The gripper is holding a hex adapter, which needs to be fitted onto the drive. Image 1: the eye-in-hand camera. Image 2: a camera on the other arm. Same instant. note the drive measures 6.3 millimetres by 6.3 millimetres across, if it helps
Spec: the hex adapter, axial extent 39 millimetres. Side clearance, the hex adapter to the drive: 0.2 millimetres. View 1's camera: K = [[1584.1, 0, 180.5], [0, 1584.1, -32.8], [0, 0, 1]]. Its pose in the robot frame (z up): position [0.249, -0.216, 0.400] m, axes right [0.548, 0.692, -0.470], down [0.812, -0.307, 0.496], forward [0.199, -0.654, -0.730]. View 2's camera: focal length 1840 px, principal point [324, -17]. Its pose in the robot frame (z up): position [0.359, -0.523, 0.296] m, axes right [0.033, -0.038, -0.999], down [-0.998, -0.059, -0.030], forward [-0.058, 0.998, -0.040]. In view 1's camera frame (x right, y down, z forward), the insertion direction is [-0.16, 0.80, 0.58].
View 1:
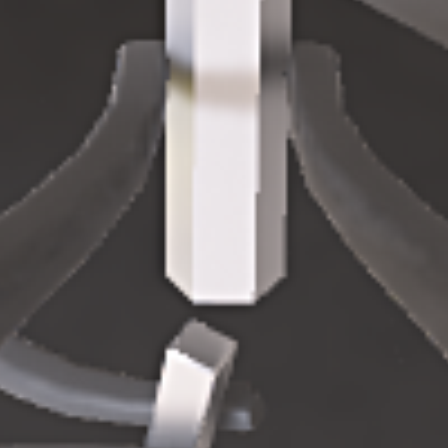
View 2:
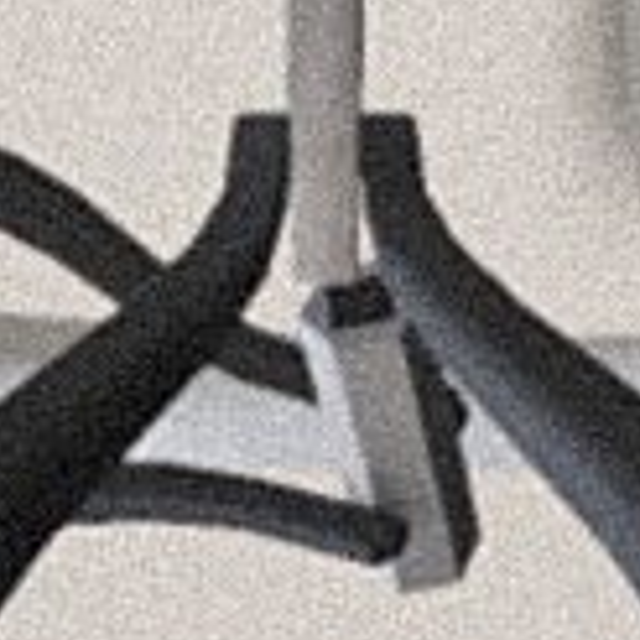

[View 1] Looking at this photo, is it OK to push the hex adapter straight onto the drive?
No. Swing the hex adapter's rear end 12° right and 15° closer to the camera, pivoting on its leading end. Twist it 6° counterclockwise, as seen from its rear end. Shift the hex adapter 3.6 mm closer to the camera. Then slide it straight on.

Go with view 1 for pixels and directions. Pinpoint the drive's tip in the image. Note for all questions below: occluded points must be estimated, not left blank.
[203, 345]

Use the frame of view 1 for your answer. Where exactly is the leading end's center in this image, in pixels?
[224, 277]

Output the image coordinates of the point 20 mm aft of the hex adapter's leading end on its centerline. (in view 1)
[226, 115]

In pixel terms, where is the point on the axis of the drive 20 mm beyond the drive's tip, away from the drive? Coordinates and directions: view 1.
[234, 220]

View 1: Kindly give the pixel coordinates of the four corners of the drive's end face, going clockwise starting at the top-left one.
[193, 319], [234, 340], [213, 371], [171, 349]

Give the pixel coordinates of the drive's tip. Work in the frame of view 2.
[324, 257]

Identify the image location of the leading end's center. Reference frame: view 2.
[360, 301]

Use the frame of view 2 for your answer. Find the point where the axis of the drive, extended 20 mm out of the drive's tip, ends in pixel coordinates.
[324, 355]

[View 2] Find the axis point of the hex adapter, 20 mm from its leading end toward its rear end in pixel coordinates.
[394, 434]

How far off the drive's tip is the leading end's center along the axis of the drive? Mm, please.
7.7 mm

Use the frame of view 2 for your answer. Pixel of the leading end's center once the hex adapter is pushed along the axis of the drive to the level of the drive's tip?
[361, 262]

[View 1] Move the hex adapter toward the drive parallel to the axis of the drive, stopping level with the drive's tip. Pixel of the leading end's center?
[212, 322]

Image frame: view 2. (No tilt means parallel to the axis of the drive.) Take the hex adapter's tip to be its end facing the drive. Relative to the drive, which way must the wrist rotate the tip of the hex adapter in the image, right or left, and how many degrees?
Right, 11 degrees
